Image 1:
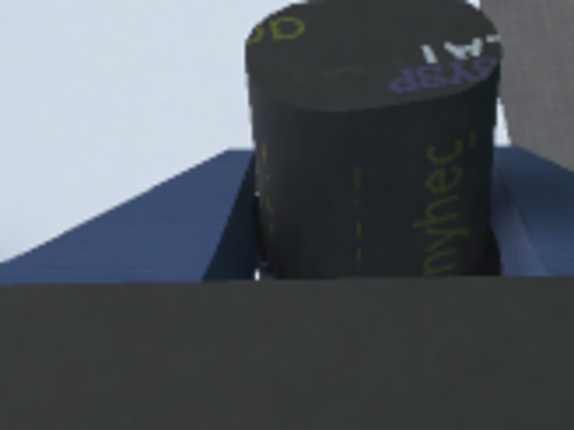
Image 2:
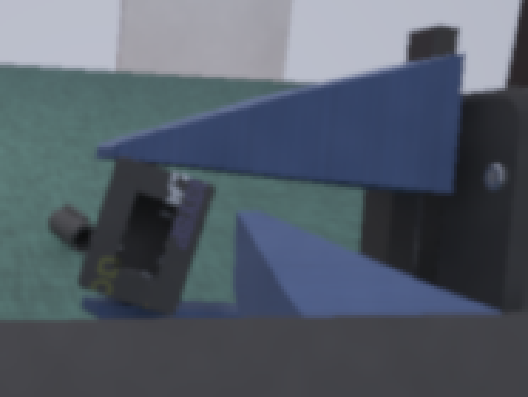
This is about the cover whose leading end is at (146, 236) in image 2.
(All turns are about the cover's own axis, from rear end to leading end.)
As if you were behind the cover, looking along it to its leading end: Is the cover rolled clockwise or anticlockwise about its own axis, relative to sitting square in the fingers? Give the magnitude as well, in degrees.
anticlockwise, 12°

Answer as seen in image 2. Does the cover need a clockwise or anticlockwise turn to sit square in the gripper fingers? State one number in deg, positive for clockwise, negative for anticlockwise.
-12

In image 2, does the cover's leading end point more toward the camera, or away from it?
toward
